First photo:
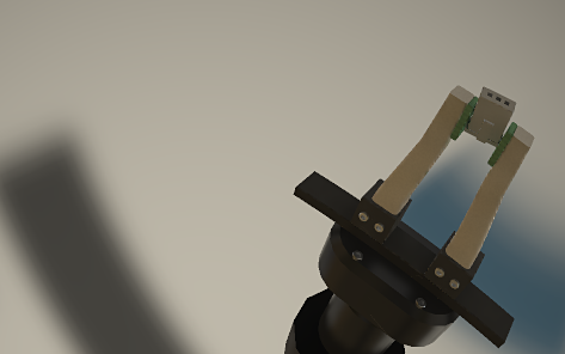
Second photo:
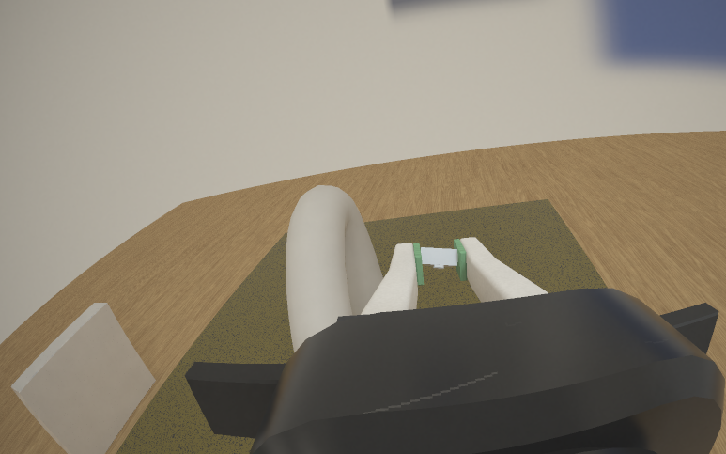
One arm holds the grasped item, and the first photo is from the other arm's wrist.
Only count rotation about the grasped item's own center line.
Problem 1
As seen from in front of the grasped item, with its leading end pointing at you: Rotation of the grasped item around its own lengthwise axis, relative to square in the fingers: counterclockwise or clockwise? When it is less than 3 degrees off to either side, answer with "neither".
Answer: Counterclockwise

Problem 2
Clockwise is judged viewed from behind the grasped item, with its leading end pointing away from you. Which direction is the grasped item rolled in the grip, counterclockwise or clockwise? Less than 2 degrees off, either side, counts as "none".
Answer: Clockwise

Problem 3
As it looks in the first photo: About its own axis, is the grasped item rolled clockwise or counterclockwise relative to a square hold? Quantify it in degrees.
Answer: Counterclockwise, 8.6 degrees
